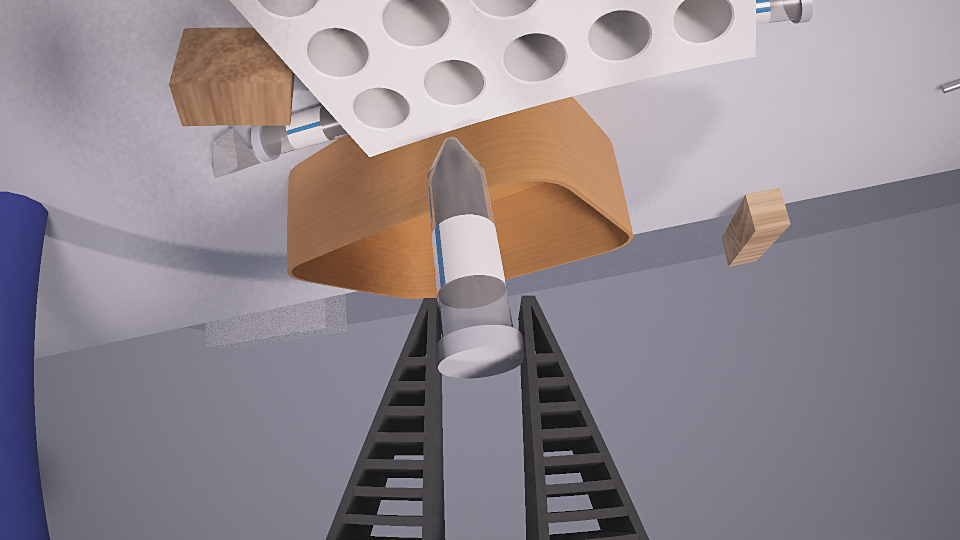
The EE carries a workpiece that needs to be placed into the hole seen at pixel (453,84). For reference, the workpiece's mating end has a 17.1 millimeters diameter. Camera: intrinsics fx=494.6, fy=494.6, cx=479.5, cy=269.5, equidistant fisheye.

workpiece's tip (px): [451, 141]
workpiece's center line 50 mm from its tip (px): [470, 281]
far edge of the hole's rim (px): [453, 106]
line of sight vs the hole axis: 40°
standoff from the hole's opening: 7.3 mm
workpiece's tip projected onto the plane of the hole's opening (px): [451, 125]

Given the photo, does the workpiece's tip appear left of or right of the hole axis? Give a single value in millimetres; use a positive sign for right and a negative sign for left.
-0.6

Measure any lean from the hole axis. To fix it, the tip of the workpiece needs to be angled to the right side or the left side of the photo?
It needs to be angled to the right side.

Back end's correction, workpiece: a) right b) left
b

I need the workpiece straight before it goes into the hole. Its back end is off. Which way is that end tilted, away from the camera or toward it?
Toward the camera.

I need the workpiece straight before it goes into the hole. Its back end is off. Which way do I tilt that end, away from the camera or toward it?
Away from the camera.

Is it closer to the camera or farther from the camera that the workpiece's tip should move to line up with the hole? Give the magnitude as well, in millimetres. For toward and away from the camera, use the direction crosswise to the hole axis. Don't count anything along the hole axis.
closer, 17.2 mm

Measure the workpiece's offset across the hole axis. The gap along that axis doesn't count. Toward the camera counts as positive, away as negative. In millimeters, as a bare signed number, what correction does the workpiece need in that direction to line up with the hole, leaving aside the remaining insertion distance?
17.2
